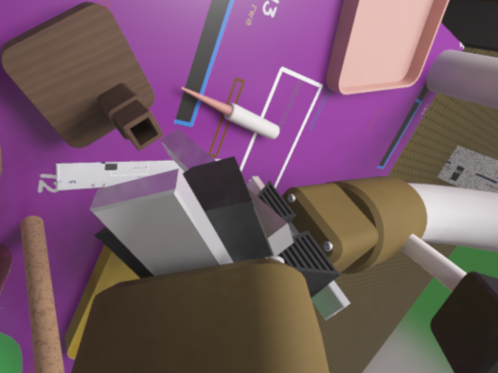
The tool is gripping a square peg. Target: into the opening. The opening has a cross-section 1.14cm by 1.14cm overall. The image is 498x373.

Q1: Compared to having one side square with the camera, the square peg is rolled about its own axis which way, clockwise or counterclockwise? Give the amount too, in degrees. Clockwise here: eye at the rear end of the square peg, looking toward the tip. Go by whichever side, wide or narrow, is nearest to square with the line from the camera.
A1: 15 deg clockwise
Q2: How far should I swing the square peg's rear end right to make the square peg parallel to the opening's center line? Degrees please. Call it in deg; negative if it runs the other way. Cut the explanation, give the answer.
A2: 0
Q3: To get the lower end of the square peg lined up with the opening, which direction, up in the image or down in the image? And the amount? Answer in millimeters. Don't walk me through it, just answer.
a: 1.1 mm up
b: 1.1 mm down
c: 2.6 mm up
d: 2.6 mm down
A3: d
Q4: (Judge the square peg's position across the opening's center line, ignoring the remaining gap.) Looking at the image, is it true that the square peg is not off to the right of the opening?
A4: No
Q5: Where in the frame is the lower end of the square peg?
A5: [173, 142]
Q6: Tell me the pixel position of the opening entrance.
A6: [144, 131]
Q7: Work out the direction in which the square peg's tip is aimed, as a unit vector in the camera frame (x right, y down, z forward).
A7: [-0.50, -0.49, 0.71]
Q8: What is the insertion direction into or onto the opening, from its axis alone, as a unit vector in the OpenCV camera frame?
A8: [-0.50, -0.49, 0.71]
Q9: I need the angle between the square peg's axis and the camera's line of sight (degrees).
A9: 32
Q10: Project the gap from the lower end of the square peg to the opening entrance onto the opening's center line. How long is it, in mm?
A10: 24.9 mm
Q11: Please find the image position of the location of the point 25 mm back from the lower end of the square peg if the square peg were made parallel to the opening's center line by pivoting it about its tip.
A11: [197, 165]
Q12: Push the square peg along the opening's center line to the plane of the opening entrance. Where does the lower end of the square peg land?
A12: [155, 124]
